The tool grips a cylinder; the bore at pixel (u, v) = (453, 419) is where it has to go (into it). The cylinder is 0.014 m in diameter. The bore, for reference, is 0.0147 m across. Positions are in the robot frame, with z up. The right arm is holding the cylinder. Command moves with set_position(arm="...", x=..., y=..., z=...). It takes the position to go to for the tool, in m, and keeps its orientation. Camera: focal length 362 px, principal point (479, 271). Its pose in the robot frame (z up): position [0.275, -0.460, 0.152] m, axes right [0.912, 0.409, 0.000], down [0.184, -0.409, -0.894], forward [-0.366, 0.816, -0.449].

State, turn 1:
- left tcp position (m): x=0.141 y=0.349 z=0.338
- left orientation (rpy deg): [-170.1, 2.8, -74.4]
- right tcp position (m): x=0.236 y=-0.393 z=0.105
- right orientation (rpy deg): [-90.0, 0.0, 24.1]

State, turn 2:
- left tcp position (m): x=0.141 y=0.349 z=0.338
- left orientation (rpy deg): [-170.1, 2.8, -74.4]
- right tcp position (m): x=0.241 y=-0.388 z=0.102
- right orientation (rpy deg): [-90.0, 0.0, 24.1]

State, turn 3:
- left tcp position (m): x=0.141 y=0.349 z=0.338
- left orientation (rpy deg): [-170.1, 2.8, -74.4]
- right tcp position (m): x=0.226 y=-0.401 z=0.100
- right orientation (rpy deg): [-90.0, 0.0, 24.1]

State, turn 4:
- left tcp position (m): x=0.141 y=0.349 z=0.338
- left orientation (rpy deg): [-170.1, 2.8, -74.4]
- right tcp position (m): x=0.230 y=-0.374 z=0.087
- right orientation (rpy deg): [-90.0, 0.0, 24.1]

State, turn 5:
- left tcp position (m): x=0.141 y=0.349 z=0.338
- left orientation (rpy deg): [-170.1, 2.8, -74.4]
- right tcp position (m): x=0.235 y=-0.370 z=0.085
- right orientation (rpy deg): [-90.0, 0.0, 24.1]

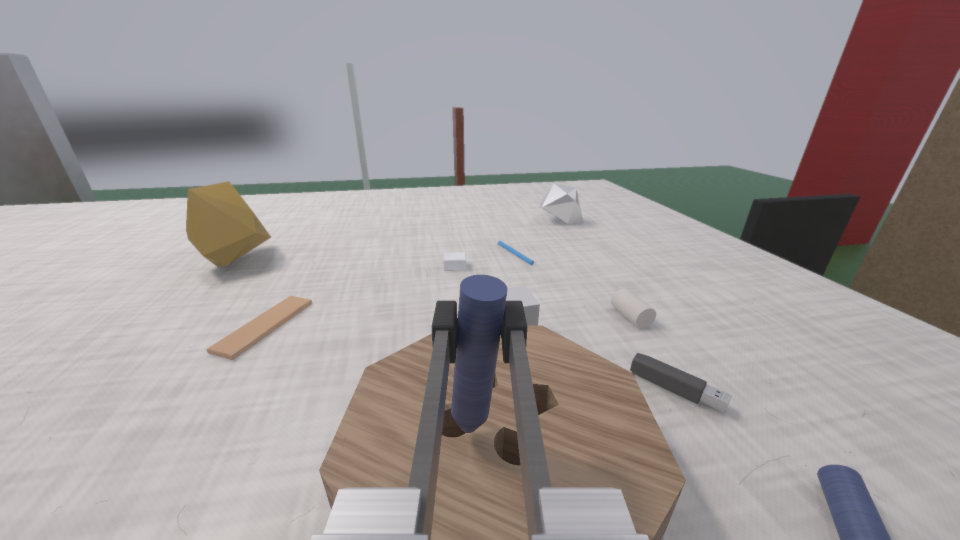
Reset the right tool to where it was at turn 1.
set_position(arm="right", x=0.236, y=-0.393, z=0.105)
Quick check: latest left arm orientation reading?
[-170.1, 2.8, -74.4]
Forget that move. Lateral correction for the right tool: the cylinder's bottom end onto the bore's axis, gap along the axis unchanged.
set_position(arm="right", x=0.226, y=-0.365, z=0.085)
